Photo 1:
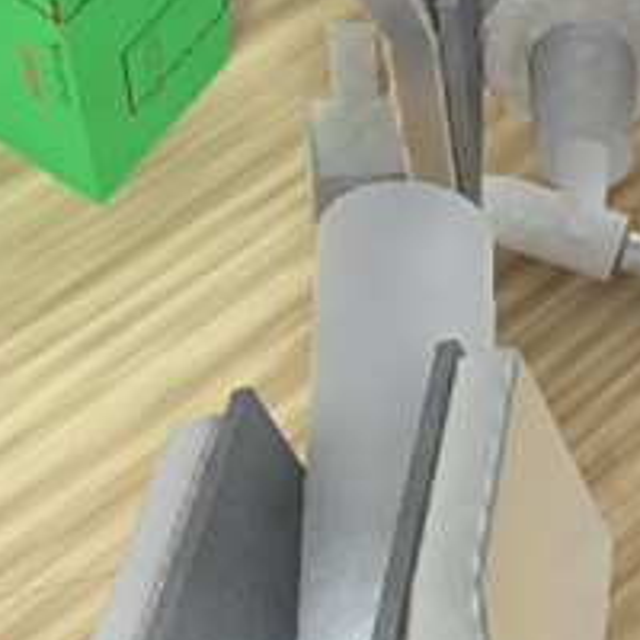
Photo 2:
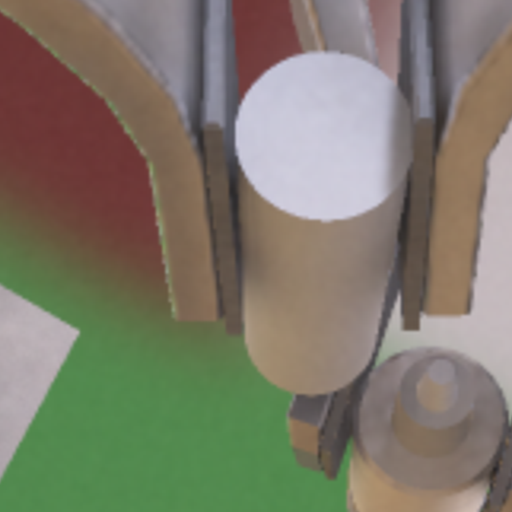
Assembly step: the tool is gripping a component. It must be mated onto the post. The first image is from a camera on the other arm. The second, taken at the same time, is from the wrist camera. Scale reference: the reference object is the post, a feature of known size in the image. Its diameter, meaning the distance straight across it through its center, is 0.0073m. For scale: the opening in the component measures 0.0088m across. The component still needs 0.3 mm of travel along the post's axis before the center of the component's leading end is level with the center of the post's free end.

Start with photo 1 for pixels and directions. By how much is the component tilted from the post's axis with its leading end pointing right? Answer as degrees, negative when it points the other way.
-2.0
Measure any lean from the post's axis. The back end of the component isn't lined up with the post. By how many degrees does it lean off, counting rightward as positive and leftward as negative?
+2.0°
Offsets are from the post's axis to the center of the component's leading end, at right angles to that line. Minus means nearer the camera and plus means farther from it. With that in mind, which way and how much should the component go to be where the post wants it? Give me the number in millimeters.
-1.2 mm
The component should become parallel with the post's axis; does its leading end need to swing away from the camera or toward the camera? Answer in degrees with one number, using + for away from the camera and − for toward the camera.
-0.9
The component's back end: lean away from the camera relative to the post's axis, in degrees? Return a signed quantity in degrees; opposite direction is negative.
-0.9
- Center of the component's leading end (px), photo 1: (405, 235)
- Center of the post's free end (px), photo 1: (584, 225)
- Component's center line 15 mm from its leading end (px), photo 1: (402, 433)
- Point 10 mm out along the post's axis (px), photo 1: (586, 354)
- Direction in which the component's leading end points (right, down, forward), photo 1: [-0.05, -0.85, 0.52]
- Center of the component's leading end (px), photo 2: (310, 332)
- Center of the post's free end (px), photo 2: (441, 371)
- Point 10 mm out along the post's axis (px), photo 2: (450, 331)
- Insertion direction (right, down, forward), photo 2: [0.02, 0.17, 0.99]
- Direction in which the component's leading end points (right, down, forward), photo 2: [-0.02, 0.17, 0.99]
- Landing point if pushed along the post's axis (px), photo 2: (310, 334)
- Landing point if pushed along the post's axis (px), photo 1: (405, 231)
